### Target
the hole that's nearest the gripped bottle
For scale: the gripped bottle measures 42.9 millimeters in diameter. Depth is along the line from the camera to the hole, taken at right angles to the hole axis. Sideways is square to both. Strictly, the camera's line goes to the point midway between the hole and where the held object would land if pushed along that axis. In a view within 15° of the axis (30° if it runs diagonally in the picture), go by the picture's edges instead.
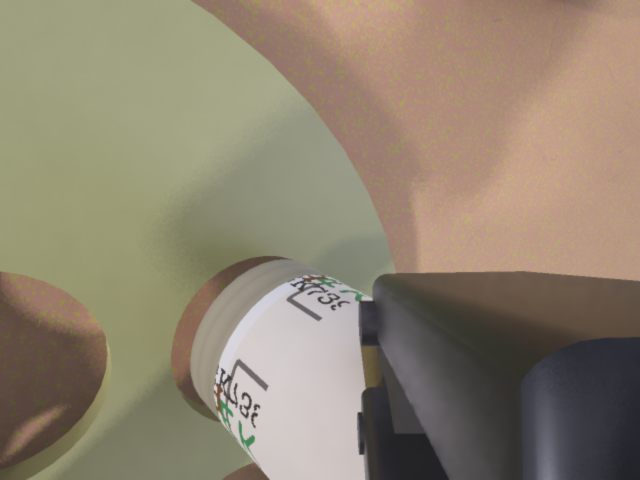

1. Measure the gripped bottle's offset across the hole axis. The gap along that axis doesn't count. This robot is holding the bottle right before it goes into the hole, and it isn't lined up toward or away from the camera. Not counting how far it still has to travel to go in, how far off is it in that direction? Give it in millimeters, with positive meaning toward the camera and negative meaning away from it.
+10.1 mm
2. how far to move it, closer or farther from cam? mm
farther, 10.1 mm
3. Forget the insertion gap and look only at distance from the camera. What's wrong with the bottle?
Too close to the camera.
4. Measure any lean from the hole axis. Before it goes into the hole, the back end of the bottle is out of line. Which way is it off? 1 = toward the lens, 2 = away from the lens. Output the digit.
2
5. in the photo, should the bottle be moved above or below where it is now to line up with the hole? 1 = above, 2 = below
2
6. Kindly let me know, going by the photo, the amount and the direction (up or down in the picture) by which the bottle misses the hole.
Up, 2.0 mm
